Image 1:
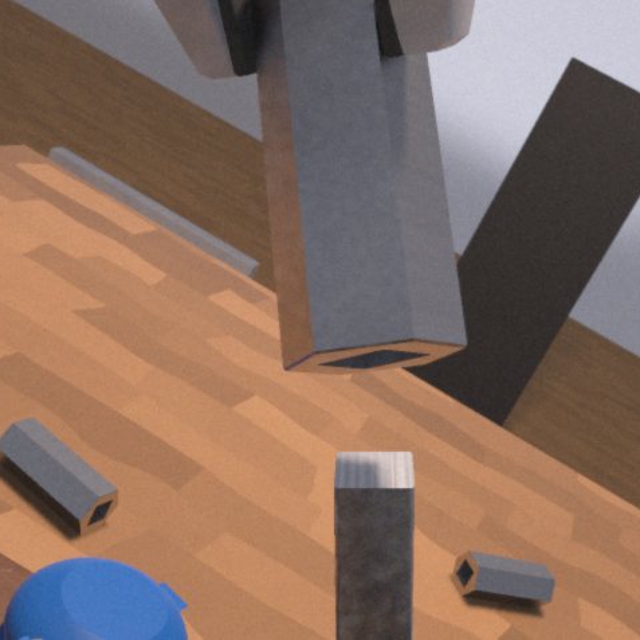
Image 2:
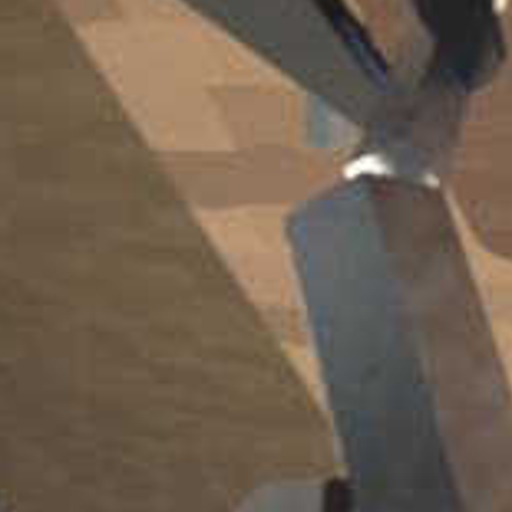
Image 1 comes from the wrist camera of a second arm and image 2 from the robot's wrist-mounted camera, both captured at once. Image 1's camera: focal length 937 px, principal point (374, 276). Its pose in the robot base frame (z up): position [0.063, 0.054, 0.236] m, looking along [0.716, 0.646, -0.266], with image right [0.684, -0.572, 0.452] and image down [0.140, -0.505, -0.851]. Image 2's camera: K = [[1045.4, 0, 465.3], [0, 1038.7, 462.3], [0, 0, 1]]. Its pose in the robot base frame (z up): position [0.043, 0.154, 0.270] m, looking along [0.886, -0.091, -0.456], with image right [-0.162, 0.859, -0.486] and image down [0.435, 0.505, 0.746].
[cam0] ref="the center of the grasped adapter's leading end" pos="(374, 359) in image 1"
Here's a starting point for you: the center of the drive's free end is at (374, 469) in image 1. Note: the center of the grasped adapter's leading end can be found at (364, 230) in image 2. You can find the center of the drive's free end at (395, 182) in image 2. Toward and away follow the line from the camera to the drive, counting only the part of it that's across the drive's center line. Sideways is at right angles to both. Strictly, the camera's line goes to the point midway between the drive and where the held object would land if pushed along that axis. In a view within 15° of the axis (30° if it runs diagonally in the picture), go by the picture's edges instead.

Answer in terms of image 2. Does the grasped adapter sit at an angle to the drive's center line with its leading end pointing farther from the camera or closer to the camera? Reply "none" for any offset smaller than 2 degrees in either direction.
closer
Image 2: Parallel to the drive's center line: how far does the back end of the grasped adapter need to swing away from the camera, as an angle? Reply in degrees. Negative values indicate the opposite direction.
-13
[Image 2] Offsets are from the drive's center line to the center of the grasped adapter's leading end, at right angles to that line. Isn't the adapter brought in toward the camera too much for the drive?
Yes
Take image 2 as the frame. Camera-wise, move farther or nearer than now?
Farther
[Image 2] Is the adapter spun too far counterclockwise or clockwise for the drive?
Clockwise
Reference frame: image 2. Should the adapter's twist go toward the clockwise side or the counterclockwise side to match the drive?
counterclockwise
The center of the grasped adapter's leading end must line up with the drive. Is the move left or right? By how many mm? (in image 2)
right, 2 mm
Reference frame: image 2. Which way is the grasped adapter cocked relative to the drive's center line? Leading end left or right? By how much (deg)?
left, 28 degrees
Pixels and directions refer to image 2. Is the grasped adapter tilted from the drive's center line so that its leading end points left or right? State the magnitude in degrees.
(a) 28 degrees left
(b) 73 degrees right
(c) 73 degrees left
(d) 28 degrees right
a
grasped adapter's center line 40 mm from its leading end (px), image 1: (338, 43)
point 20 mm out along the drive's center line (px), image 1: (374, 311)
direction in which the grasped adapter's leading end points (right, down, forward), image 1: [0.11, 0.97, -0.24]
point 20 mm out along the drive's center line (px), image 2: (367, 266)
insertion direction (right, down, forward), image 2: [0.11, -0.68, 0.73]
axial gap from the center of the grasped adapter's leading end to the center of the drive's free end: 15 mm
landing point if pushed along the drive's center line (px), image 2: (386, 171)
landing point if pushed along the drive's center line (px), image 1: (374, 476)
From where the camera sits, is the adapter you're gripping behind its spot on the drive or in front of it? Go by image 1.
In front
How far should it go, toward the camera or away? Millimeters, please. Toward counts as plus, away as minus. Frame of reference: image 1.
-2 mm
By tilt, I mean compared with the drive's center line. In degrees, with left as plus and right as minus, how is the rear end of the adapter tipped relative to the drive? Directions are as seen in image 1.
+6°
